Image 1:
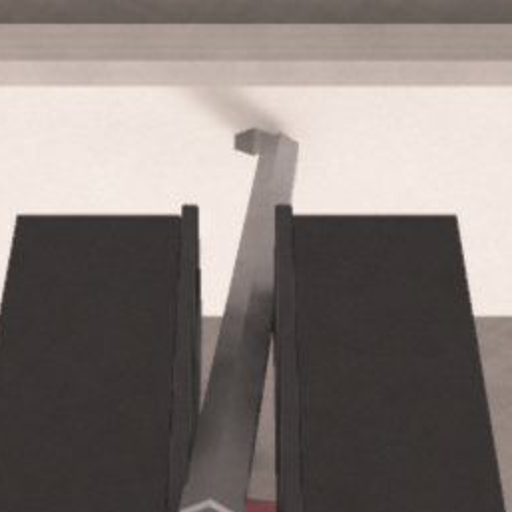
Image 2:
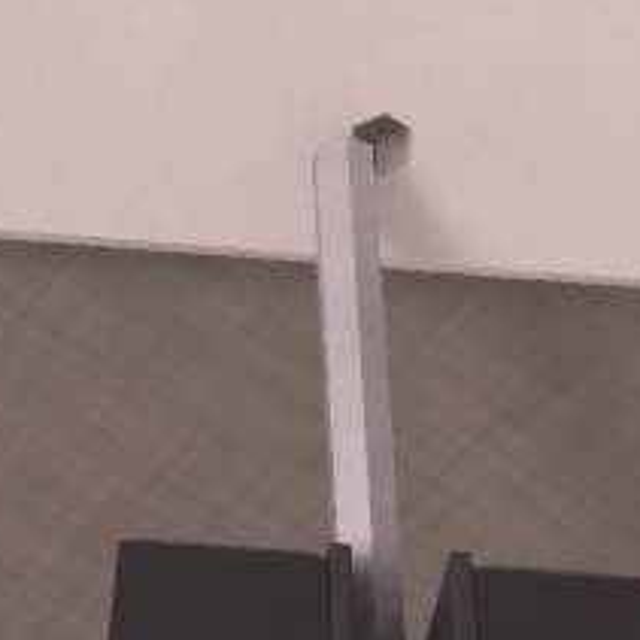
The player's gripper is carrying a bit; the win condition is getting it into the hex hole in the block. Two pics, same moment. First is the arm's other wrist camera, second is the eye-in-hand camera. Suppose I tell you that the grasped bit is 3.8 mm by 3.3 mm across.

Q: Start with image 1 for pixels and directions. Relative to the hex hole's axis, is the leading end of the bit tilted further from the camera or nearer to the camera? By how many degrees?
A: Further, 30°

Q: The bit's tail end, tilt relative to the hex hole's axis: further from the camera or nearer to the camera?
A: Nearer

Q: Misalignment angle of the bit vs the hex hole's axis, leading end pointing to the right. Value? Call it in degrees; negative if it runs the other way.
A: 5

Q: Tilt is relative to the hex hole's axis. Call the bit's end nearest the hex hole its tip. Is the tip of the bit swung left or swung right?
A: It's swung right.

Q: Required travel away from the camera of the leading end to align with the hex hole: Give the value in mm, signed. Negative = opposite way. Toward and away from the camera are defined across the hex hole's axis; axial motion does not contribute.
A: 0.0

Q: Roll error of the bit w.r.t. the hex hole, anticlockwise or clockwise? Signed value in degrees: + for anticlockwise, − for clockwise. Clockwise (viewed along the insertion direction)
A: 0

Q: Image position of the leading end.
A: (280, 150)

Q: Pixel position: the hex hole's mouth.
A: (253, 142)

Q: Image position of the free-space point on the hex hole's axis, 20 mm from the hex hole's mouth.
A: (254, 339)

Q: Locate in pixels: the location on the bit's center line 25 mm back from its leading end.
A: (255, 282)

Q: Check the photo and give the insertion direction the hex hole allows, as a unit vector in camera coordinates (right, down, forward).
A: [0.00, -0.78, 0.63]

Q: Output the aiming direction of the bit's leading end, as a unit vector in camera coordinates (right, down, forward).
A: [0.09, -0.35, 0.93]

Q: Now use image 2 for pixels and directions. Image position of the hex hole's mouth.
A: (381, 145)

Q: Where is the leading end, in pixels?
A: (341, 150)

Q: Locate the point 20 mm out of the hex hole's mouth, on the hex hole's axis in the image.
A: (397, 338)

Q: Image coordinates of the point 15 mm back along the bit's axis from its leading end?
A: (356, 386)

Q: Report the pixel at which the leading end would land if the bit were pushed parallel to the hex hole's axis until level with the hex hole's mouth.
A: (341, 142)

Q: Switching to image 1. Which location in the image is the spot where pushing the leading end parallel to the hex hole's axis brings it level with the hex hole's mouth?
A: (280, 142)
